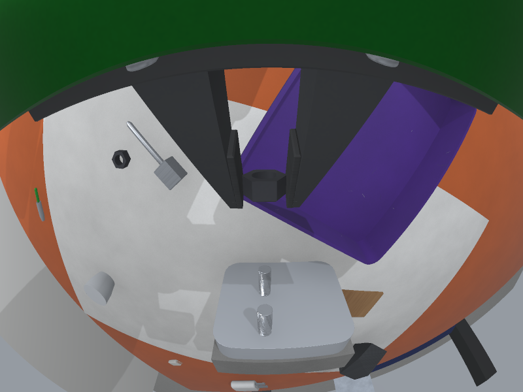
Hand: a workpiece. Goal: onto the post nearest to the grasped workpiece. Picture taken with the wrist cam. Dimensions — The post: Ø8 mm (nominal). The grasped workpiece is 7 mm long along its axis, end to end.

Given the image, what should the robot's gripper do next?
It's lined up and straight, so slide it straight on.
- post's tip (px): (264, 309)
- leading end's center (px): (264, 194)
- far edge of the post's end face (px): (264, 303)
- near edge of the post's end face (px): (264, 315)
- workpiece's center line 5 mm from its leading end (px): (264, 180)
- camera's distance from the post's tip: 11.0 cm
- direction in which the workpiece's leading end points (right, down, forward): [0.02, 0.92, 0.39]
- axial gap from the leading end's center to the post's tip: 62.1 mm
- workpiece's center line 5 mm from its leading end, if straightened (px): (264, 180)
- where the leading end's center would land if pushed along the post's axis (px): (264, 309)
